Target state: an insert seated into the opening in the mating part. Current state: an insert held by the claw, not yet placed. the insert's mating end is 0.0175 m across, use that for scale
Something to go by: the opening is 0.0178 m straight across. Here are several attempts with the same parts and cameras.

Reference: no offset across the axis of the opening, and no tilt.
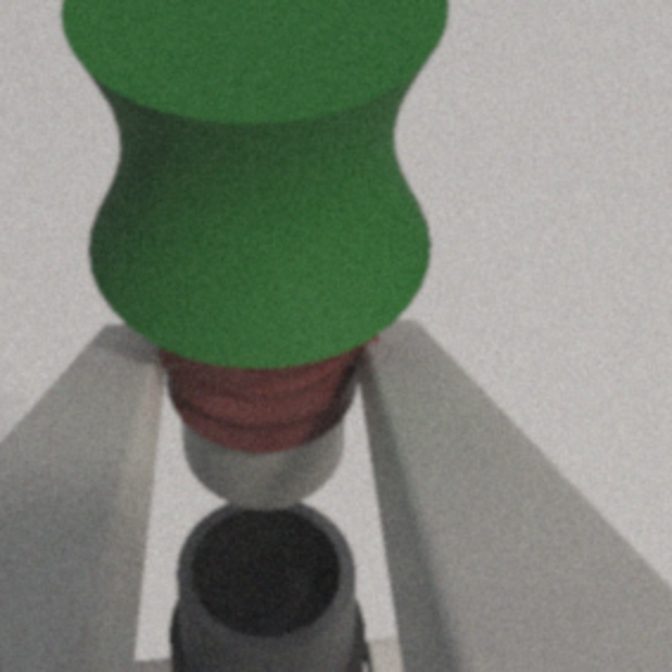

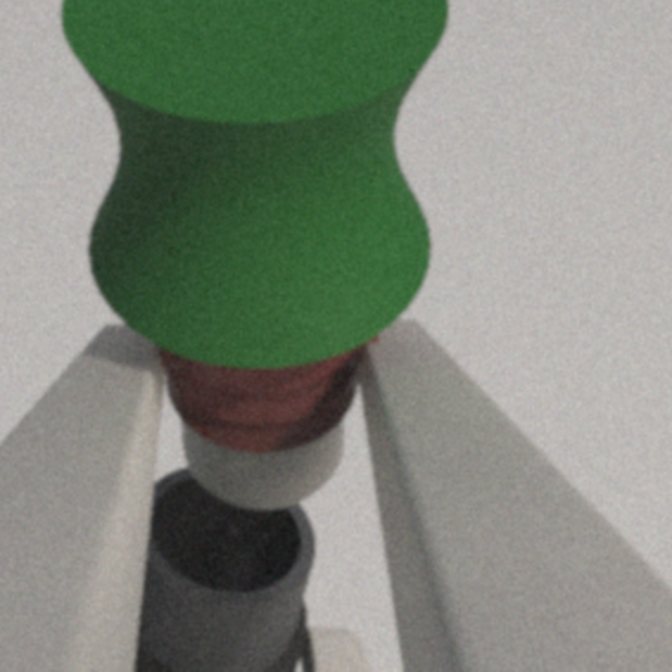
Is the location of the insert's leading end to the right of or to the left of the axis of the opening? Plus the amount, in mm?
right, 2 mm

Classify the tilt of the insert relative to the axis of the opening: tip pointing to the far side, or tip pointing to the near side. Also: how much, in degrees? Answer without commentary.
far side, 10°

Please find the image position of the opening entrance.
x=226, y=531

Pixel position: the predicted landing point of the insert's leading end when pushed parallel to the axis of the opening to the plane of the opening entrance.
x=237, y=549

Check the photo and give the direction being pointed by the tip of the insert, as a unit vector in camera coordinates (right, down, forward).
[0.03, 0.79, 0.61]

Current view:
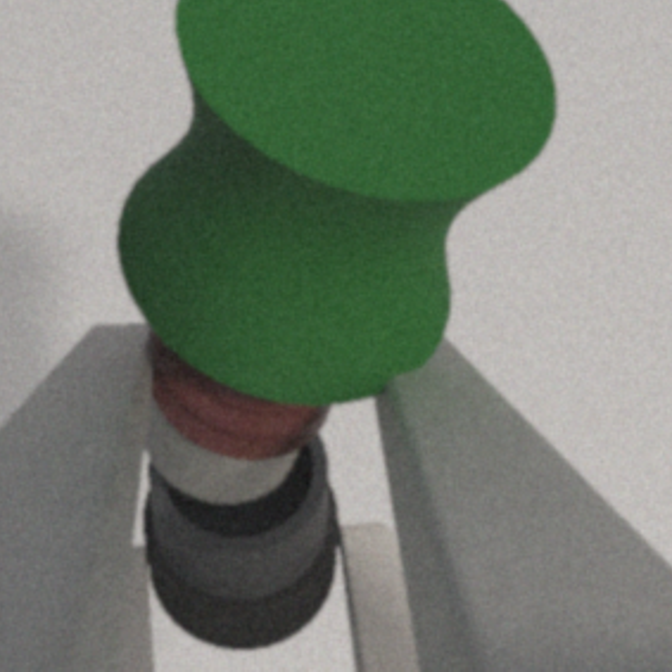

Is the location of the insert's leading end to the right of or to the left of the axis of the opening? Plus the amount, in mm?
left, 2 mm

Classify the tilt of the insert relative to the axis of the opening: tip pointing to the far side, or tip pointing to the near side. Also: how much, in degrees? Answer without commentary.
near side, 3°

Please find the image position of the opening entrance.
x=238, y=466

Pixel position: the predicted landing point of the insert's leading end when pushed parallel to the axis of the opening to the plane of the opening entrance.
x=220, y=489

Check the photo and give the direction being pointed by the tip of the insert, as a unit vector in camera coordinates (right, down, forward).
[-0.21, 0.71, 0.68]

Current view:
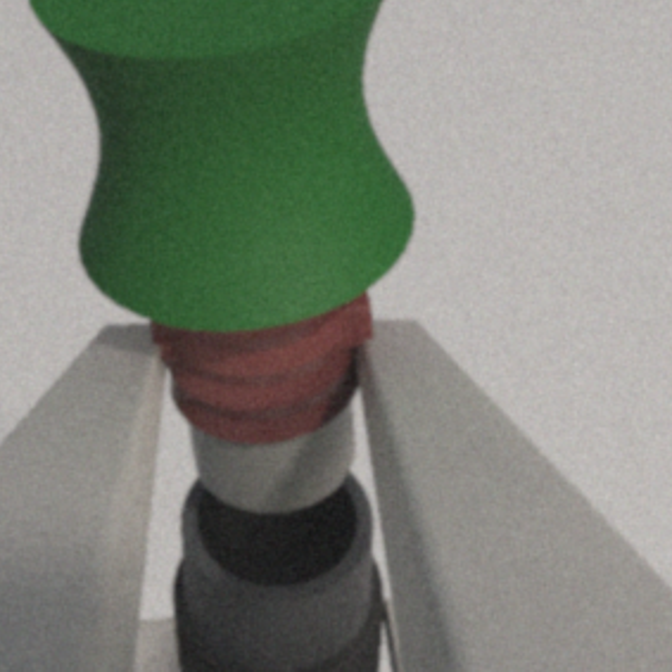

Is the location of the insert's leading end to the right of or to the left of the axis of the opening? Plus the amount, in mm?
0 mm

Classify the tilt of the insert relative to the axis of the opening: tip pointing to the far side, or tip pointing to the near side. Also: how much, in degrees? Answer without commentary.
near side, 5°

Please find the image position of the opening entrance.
x=276, y=518

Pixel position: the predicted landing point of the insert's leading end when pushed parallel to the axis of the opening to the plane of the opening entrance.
x=276, y=504

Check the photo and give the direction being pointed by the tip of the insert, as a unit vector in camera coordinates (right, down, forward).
[0.12, 0.86, 0.50]
